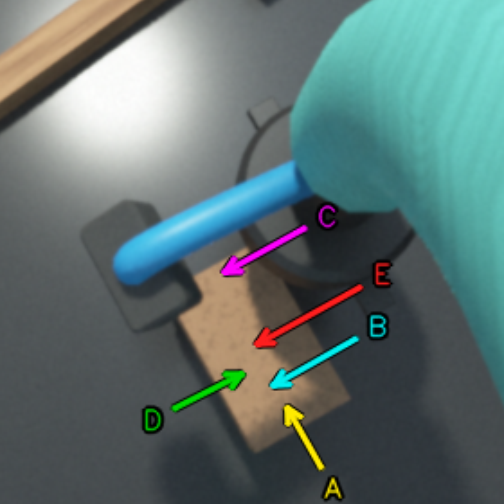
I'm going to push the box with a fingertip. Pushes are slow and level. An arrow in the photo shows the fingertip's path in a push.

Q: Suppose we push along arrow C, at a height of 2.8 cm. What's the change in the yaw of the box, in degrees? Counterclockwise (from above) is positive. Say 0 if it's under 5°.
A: 23
